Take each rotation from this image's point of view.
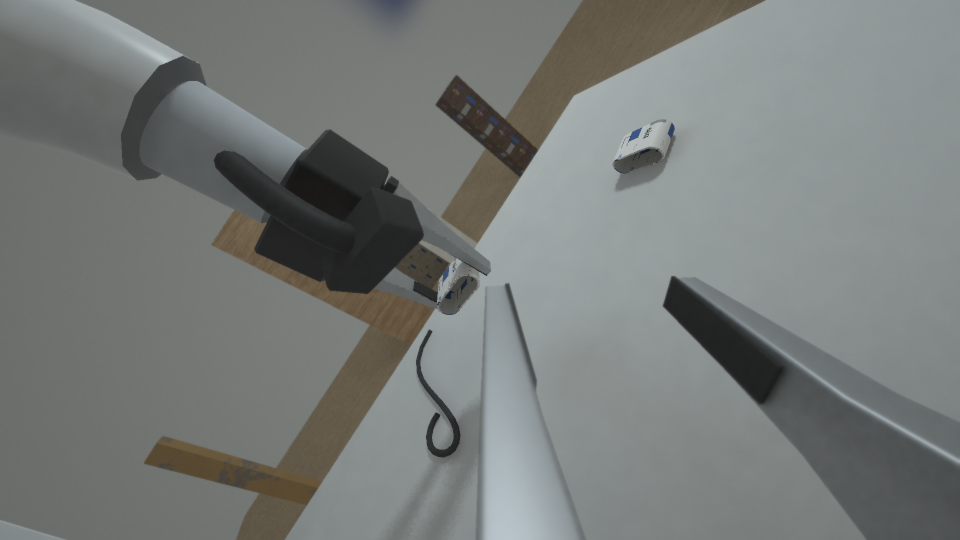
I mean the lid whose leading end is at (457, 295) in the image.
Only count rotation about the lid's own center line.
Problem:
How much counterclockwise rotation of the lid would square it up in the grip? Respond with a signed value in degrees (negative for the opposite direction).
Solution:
-7
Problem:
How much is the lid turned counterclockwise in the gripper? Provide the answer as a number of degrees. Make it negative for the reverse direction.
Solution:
7
